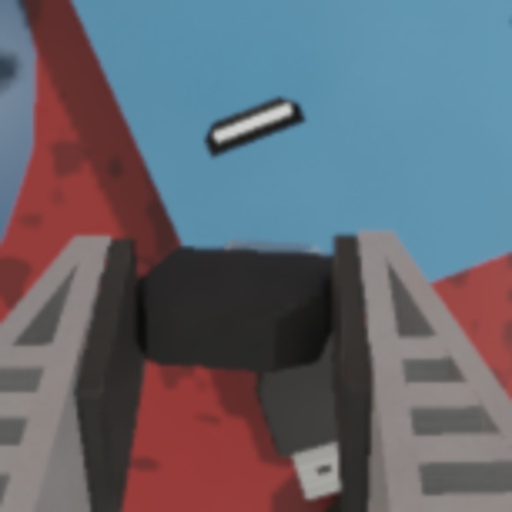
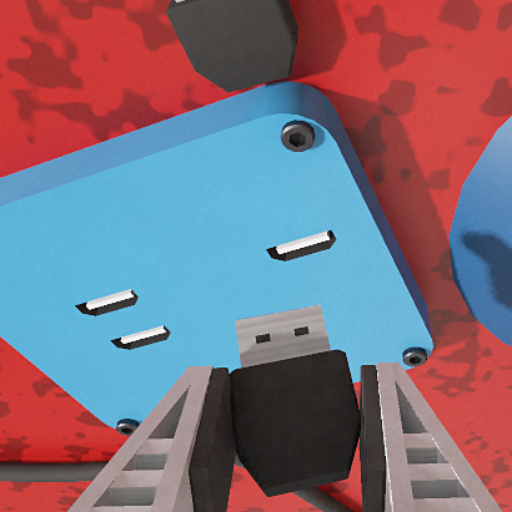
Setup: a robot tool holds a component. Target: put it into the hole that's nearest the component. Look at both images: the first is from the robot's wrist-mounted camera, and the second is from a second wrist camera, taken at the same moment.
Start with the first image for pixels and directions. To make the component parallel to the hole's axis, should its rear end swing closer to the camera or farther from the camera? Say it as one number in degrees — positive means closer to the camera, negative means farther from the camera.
-10
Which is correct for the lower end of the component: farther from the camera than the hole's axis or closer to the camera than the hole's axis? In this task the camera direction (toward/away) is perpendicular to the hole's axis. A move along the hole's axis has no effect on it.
Farther
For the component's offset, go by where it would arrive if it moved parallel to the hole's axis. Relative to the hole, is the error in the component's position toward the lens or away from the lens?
Away from the lens
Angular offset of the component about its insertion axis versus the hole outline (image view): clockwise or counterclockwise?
clockwise
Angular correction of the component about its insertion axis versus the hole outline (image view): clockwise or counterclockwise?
counterclockwise
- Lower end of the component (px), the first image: (272, 260)
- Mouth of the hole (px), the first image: (252, 124)
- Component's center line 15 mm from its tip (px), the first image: (241, 301)
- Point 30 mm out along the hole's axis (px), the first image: (243, 214)
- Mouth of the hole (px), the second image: (302, 247)
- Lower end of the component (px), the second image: (278, 317)
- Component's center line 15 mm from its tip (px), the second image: (294, 405)
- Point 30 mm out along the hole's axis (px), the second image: (298, 375)
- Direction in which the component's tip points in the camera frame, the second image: [-0.22, -0.76, 0.61]
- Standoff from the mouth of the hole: 24.5 mm
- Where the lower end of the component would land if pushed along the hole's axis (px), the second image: (285, 217)
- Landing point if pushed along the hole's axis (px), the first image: (275, 180)
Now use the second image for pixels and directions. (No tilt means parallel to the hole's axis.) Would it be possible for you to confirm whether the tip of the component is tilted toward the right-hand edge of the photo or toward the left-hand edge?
It is tilted toward the left-hand edge.
